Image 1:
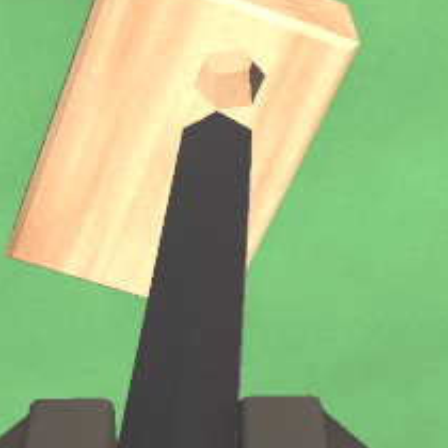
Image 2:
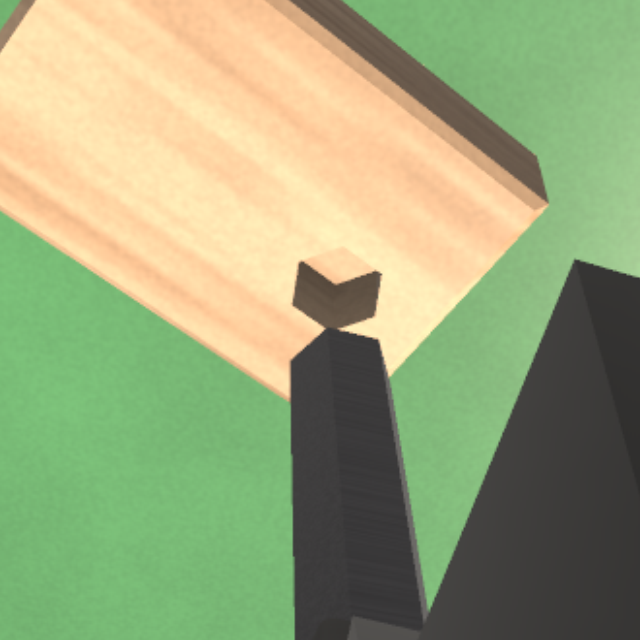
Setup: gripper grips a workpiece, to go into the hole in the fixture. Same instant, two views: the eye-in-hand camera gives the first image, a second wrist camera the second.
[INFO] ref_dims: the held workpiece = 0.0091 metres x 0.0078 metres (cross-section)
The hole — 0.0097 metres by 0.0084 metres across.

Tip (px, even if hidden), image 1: [217, 144]
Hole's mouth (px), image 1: [229, 80]
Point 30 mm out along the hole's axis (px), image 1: [233, 208]
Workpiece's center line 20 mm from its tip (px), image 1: [206, 235]
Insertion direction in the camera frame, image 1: [-0.02, -0.47, 0.88]
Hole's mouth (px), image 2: [336, 289]
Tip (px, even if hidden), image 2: [340, 369]
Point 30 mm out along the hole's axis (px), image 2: [317, 459]
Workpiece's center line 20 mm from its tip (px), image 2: [352, 498]
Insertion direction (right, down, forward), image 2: [-0.02, -0.47, 0.88]
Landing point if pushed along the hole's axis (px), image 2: [348, 277]
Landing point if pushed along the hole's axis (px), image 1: [216, 75]

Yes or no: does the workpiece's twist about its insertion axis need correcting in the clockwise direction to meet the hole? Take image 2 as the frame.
Yes

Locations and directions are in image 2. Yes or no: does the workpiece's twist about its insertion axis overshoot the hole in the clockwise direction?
No

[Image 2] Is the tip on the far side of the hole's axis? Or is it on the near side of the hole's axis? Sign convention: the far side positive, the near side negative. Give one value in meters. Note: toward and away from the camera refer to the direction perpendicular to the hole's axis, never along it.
-0.001

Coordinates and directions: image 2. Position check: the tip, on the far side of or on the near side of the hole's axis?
Near side

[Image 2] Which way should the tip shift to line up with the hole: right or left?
Left

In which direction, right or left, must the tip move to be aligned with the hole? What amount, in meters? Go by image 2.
Left, 0.001 m

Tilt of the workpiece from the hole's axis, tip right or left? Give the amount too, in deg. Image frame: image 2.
Left, 5°

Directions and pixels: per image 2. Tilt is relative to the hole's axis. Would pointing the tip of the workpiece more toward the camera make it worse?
No

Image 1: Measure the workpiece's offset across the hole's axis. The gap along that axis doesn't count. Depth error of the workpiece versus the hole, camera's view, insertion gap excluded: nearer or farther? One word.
nearer

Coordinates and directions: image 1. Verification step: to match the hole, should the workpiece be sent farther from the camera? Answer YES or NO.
YES

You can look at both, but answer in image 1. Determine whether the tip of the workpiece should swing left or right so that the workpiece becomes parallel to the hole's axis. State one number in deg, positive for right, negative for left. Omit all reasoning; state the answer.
-3

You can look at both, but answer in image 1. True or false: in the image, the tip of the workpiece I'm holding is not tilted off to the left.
True
